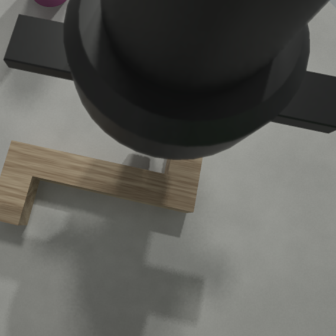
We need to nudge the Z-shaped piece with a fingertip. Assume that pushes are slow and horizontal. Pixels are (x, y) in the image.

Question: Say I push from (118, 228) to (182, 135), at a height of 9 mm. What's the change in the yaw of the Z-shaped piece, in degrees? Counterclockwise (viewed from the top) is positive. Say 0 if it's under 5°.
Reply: 33
